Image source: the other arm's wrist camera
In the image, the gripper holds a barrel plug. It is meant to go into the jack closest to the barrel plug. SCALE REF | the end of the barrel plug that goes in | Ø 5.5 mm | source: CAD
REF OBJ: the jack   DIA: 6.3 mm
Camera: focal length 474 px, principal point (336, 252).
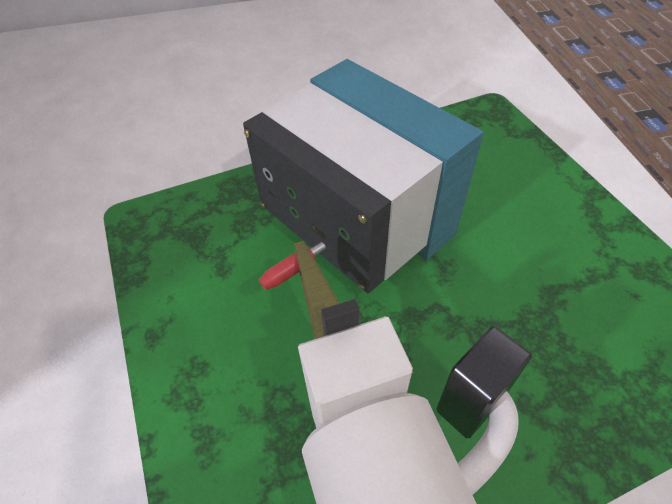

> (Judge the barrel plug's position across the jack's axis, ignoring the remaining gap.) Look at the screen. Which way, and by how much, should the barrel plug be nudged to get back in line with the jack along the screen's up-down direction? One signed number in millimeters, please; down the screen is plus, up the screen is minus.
+2 mm

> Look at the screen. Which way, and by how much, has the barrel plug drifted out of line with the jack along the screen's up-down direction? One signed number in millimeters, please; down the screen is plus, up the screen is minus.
-2 mm

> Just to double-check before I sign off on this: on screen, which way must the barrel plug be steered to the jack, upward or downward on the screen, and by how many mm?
Downward, 2 mm

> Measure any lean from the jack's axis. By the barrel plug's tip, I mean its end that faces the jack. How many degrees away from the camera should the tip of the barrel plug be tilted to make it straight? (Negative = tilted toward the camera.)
5°

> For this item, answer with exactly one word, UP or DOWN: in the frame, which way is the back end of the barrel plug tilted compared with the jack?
UP
